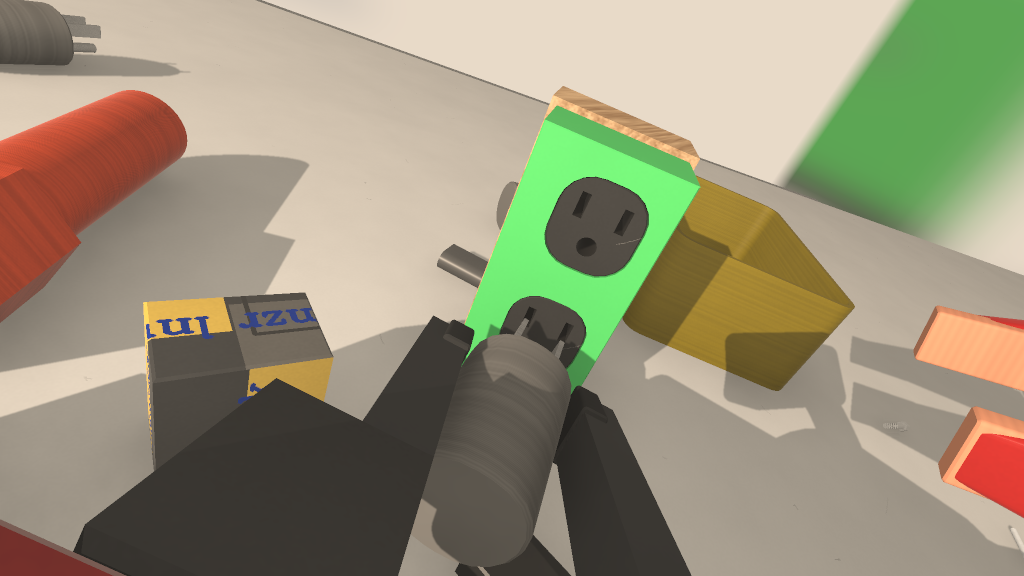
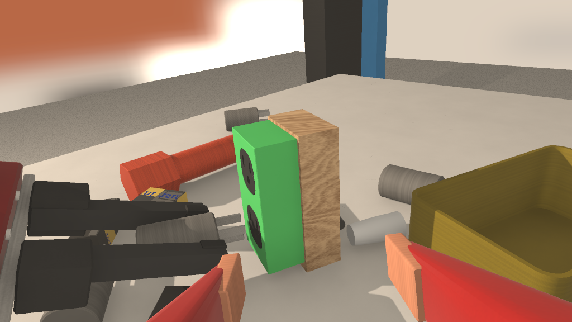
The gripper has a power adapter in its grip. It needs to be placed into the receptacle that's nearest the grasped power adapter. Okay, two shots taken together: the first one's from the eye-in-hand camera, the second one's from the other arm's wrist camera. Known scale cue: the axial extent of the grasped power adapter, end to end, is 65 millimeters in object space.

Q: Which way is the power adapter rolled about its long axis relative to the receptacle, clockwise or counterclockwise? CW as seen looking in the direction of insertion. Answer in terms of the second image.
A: clockwise
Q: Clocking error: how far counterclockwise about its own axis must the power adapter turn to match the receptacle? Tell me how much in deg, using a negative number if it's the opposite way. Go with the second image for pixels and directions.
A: 7
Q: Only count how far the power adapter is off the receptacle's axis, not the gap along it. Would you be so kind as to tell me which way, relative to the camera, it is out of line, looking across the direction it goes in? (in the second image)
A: Away from the camera
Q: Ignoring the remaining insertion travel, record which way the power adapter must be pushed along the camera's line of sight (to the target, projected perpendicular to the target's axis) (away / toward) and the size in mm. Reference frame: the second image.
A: Toward, 2 mm
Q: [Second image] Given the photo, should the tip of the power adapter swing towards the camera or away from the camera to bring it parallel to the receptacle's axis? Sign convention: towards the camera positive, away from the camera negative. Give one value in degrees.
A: -3
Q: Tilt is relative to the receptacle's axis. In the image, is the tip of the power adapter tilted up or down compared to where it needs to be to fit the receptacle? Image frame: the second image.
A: down
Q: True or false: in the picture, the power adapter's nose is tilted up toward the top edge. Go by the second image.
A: False
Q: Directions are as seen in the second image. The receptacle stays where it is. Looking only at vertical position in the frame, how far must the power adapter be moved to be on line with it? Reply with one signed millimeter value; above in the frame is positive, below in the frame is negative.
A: -1 mm
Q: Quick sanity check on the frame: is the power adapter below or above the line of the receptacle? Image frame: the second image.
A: Above
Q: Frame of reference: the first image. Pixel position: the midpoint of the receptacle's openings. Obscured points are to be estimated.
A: (541, 337)
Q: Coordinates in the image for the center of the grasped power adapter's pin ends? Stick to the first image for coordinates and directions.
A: (532, 348)
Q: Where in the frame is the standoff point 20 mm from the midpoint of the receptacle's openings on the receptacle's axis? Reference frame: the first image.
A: (530, 374)
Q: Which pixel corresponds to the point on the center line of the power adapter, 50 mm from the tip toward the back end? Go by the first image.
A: (480, 461)
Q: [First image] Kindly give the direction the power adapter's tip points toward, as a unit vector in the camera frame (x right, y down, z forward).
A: [0.27, -0.39, 0.88]
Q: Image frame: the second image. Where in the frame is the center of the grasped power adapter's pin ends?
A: (243, 229)
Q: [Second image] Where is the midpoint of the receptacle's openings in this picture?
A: (254, 226)
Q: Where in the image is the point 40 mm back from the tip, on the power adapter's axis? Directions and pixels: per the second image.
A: (181, 242)
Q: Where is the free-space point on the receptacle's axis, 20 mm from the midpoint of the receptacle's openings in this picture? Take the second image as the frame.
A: (225, 235)
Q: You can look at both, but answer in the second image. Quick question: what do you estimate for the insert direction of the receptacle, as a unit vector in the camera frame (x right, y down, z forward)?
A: [0.91, -0.22, 0.34]
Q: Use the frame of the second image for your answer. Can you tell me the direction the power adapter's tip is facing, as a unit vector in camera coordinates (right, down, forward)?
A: [0.95, -0.15, 0.29]
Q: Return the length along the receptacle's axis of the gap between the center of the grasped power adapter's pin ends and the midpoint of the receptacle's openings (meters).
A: 0.007 m
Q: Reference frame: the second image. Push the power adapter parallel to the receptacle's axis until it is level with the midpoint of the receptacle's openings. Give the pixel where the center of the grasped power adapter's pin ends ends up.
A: (253, 226)
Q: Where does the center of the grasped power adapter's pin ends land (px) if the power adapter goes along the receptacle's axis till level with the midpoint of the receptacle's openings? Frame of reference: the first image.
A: (535, 335)
